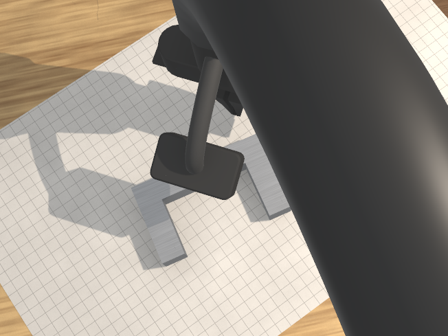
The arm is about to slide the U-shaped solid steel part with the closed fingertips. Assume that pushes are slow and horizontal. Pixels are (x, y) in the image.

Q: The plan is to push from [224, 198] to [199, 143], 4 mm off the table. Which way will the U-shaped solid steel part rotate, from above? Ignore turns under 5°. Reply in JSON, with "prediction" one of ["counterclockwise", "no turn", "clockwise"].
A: {"prediction": "counterclockwise"}
